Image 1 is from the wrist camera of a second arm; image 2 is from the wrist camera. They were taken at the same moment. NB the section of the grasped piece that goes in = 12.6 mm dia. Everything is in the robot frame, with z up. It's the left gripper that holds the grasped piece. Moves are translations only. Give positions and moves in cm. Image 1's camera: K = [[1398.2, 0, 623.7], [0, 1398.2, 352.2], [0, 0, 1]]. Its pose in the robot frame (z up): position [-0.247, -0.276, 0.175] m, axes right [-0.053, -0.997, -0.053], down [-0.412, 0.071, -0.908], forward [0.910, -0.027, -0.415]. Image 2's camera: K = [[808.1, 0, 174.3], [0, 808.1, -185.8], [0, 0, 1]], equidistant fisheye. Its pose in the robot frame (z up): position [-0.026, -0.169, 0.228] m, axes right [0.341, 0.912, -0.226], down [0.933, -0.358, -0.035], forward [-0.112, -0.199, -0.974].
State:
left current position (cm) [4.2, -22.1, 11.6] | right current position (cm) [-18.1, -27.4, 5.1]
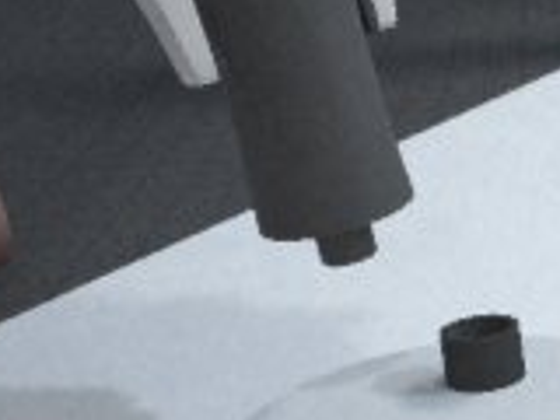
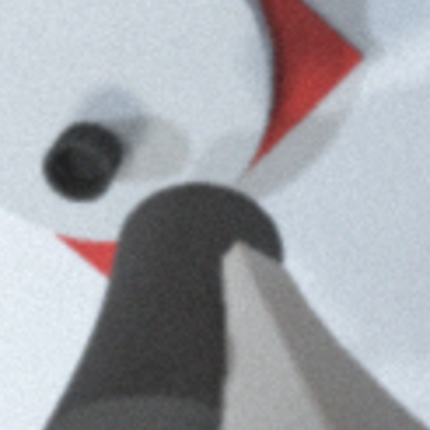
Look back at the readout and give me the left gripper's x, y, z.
[4.2, -22.1, 11.6]
